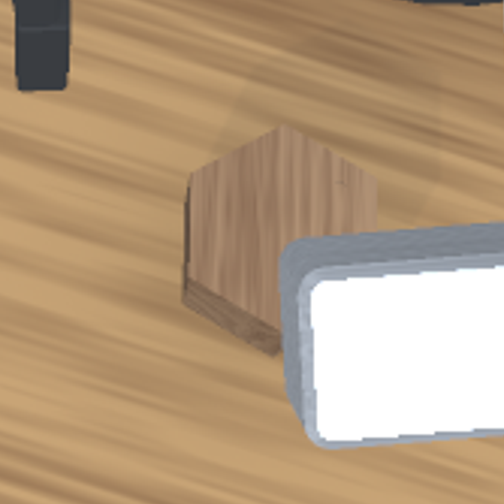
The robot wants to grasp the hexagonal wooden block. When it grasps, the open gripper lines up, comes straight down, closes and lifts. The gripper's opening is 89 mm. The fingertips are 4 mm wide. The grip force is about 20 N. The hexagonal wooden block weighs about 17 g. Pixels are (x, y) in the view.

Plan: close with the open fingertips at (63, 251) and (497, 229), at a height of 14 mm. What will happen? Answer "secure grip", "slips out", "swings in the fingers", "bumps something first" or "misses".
secure grip
